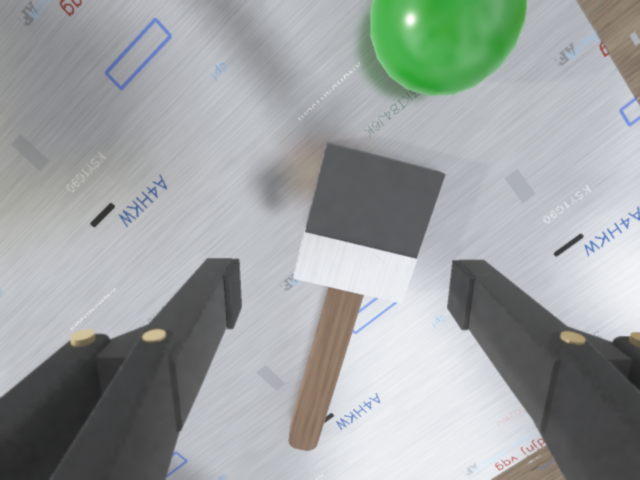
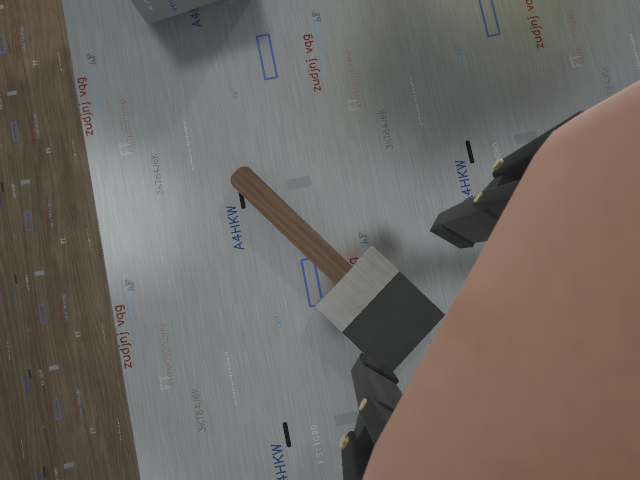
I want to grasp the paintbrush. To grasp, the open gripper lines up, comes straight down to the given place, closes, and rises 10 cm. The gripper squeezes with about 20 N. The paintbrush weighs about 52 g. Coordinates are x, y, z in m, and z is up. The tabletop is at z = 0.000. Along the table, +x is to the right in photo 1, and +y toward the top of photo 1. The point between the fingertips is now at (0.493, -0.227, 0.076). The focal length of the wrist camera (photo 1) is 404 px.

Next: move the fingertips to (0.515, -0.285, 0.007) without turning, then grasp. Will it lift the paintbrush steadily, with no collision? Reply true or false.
true

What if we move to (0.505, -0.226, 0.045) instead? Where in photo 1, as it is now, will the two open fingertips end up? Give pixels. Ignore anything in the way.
(284, 250) and (455, 251)

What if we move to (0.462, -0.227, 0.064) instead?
(167, 270) and (360, 271)

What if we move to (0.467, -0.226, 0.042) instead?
(197, 249) and (367, 250)

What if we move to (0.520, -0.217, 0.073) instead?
(318, 253) and (525, 254)

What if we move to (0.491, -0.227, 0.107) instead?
(216, 325) and (476, 327)
